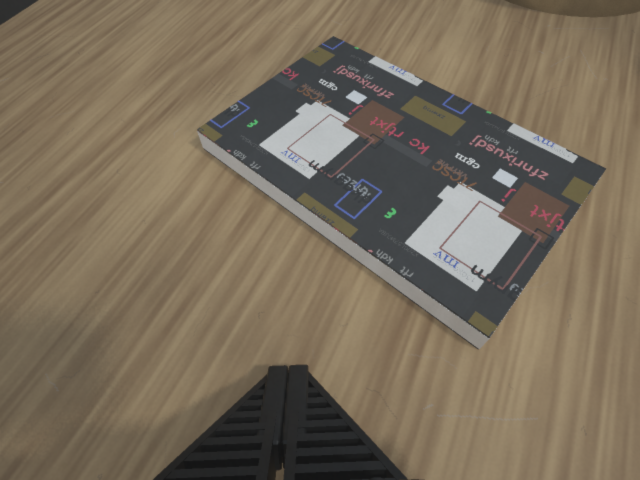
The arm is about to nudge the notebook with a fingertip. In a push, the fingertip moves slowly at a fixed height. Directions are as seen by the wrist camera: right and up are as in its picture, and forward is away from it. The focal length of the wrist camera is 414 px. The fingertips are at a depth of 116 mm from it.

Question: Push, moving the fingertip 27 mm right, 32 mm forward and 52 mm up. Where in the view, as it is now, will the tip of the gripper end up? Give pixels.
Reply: (371, 202)

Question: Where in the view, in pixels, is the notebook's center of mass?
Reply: (389, 158)

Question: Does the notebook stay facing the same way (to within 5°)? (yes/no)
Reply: yes
